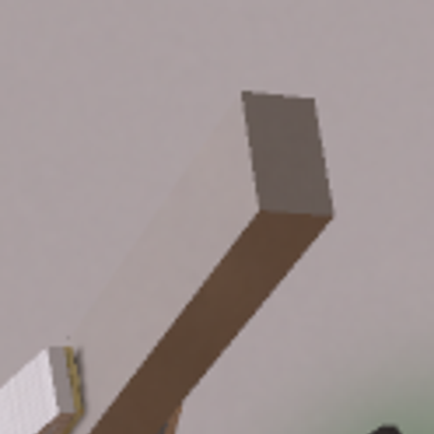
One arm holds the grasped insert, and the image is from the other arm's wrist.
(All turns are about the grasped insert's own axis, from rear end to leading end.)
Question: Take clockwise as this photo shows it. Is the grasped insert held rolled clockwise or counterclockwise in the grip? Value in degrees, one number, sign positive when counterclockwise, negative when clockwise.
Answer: -4.8
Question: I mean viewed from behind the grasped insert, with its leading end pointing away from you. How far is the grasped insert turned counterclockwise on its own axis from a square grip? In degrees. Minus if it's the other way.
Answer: 4.8
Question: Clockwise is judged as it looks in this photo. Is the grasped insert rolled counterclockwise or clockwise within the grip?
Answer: clockwise
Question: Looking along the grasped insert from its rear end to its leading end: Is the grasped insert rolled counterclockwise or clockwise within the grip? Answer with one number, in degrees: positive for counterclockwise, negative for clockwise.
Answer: 4.8
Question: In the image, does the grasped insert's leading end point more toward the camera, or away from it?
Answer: toward
